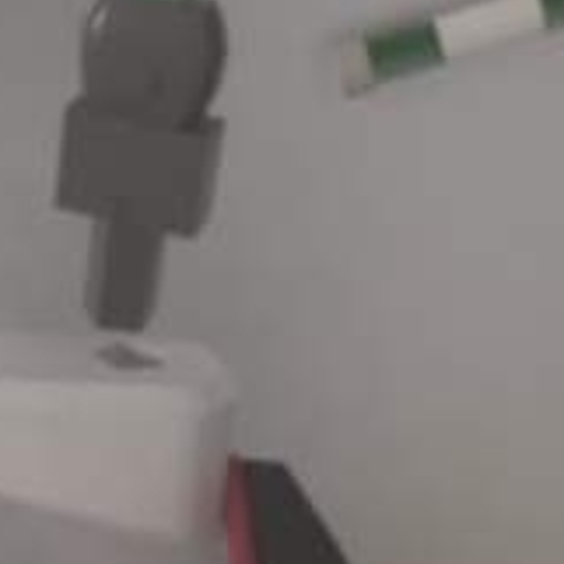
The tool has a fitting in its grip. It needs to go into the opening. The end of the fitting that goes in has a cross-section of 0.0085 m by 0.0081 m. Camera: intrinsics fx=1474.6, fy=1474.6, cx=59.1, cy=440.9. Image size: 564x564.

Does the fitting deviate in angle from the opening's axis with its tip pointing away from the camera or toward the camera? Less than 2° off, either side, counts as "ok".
away
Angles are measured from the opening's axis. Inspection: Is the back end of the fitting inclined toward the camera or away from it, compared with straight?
The back end is inclined 6° toward the camera.
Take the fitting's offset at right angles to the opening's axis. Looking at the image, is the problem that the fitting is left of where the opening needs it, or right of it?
It's left of it.
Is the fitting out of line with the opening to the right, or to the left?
left
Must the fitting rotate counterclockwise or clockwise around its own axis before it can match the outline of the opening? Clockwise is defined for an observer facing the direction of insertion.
counterclockwise
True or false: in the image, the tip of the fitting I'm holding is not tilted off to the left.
False
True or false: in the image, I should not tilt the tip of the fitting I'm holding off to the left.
True
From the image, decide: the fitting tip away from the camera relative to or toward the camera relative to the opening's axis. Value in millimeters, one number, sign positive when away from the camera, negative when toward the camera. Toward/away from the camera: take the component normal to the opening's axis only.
1
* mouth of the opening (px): [133, 355]
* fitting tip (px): [118, 317]
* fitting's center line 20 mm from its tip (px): [140, 150]
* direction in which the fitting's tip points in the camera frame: [-0.10, 0.85, 0.51]
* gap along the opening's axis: 4 mm
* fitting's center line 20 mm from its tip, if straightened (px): [126, 144]
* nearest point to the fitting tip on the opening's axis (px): [134, 321]
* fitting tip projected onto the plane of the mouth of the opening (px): [117, 351]
